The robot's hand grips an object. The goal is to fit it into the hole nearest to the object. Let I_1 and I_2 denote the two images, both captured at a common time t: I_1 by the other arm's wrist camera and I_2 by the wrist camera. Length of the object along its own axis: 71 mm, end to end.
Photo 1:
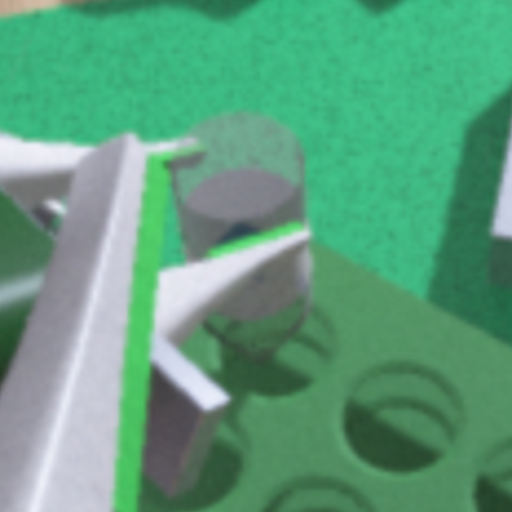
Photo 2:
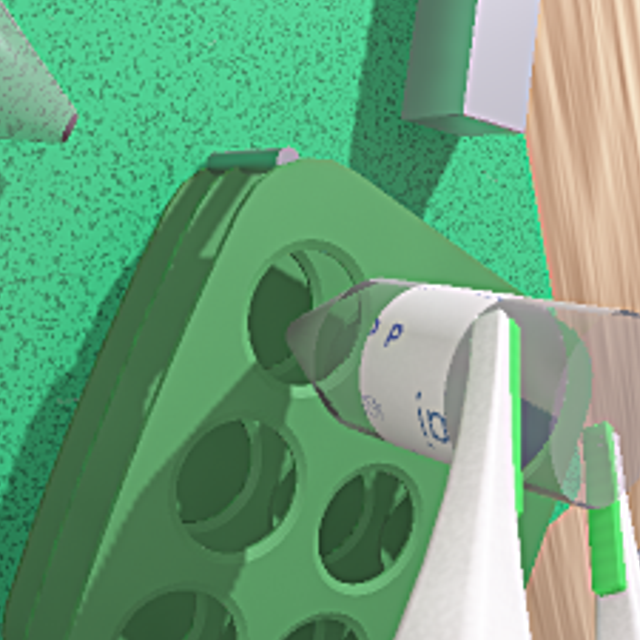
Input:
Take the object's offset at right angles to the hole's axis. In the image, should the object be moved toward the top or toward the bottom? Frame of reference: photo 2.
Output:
Top

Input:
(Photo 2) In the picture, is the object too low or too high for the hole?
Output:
It's too low in the picture.

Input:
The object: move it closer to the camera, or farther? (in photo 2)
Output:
Farther

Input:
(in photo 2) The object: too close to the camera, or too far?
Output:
Too close

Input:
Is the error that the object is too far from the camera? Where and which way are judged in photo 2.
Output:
No
